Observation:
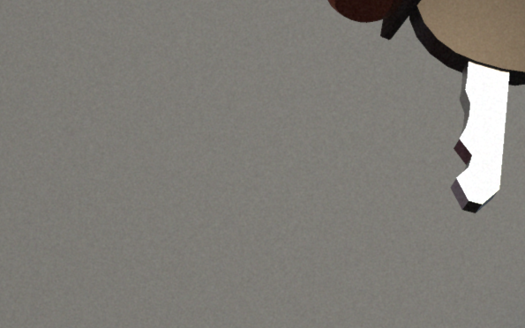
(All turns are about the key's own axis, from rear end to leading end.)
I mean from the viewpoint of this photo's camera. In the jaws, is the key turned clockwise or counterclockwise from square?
Counterclockwise
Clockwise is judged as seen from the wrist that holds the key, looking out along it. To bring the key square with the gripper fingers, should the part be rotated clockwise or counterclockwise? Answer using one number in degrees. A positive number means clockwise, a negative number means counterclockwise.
-9
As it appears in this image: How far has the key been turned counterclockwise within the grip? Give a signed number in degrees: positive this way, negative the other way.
9
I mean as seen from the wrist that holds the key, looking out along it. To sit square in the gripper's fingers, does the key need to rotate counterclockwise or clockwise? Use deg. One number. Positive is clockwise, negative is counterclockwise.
-9
